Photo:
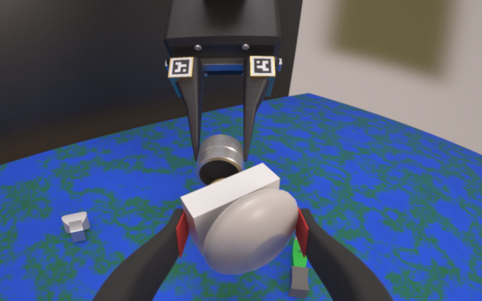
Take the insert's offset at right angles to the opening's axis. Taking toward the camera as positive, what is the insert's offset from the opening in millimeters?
-3 mm

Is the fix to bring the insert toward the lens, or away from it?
Toward the lens, 3 mm.

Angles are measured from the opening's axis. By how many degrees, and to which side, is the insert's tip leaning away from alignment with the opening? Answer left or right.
31.4 degrees, left

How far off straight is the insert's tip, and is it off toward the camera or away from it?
7.9°, away from the camera

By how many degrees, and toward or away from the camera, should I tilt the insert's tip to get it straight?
7.9 degrees, toward the camera.

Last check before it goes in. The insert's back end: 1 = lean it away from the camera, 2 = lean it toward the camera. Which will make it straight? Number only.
1
